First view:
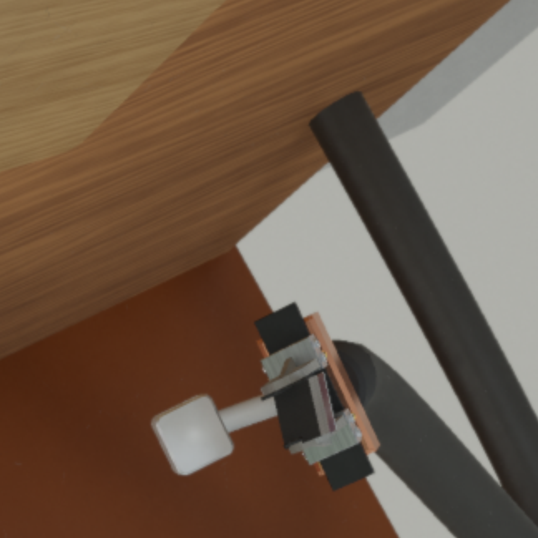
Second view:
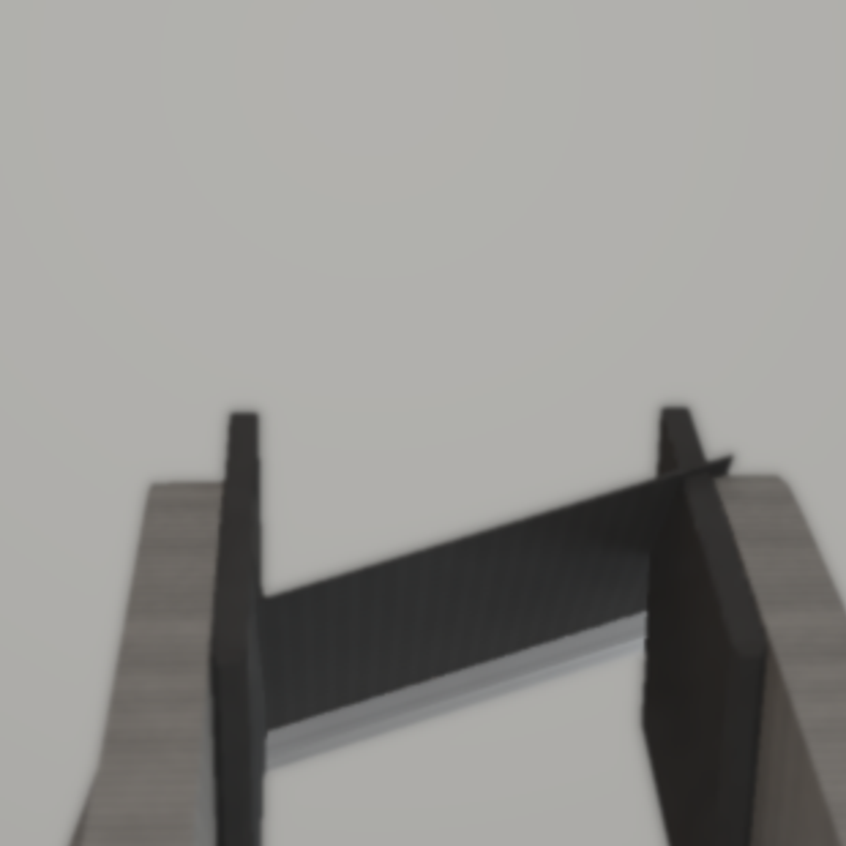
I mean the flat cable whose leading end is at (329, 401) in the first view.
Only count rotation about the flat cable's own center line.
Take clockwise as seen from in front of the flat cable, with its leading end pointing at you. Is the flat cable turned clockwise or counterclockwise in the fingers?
Clockwise
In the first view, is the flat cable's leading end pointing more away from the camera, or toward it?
Toward
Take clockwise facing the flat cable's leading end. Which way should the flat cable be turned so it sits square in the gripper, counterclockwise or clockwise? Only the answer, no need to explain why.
Counterclockwise
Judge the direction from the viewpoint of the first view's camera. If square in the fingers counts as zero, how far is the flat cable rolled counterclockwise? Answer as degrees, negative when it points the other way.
-17
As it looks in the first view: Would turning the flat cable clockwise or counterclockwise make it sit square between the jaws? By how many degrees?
Counterclockwise, 17°
